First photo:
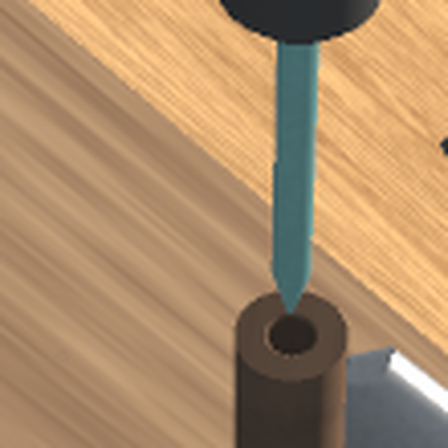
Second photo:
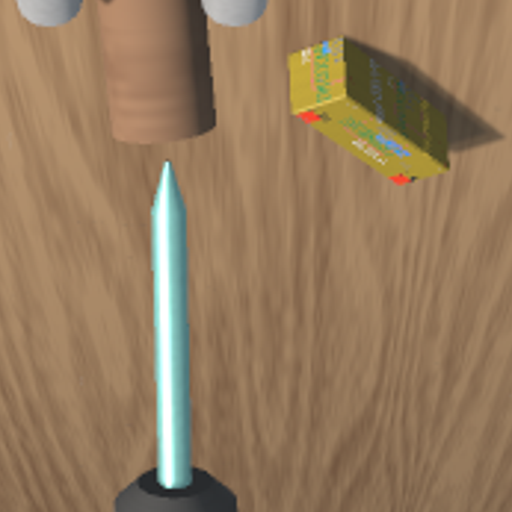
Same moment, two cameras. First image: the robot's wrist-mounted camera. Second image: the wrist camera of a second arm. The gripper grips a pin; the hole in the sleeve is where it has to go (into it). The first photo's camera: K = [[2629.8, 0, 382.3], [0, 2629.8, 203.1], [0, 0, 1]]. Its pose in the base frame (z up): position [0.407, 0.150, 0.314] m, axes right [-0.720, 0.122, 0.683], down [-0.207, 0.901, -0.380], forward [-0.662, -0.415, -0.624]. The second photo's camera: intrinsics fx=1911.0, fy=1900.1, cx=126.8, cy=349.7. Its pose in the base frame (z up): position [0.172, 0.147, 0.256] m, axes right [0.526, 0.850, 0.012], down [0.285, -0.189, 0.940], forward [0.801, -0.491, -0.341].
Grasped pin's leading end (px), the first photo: (290, 311)
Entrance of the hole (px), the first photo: (291, 334)
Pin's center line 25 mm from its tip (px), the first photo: (297, 44)
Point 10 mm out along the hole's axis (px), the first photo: (292, 244)
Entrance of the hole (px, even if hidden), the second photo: (164, 128)
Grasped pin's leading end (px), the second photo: (167, 160)
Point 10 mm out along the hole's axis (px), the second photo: (176, 251)
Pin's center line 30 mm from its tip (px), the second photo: (175, 505)
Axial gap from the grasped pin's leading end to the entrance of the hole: 3 mm
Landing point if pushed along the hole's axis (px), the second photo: (164, 128)
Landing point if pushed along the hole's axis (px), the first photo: (289, 334)
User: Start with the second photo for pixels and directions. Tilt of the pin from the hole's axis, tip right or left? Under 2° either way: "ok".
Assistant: Right
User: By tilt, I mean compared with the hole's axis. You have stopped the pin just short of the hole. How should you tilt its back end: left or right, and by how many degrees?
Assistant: Right, 4°
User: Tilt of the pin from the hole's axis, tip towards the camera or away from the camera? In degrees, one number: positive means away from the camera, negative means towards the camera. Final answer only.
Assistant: -1
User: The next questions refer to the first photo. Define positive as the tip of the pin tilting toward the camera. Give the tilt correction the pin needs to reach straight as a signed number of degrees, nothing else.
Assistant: -4
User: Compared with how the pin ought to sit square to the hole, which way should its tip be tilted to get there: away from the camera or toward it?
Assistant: Away from the camera
